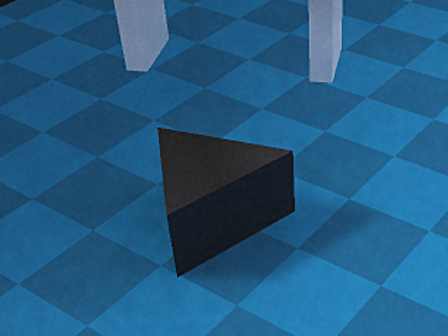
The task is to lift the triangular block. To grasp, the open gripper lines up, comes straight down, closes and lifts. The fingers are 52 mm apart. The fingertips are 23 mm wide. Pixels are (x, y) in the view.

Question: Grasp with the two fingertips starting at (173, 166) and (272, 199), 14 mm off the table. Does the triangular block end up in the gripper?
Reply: No.
